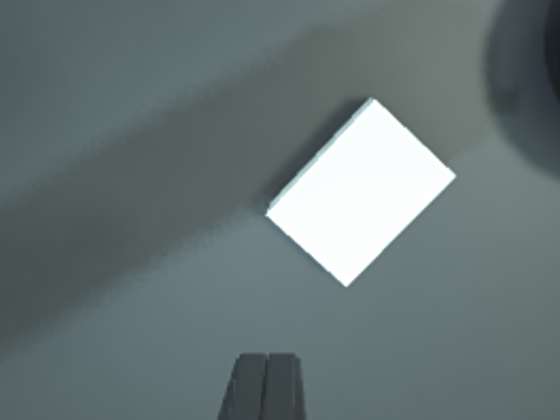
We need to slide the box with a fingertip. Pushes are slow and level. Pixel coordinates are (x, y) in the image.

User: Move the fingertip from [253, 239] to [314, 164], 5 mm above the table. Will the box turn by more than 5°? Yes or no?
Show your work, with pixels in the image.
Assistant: In the image, it goes mostly up.
The center of mass is at [358, 190].
The push's line passes left of the center of mass.
Pushing up, left of the center of mass, turns it clockwise.
Answer: Yes
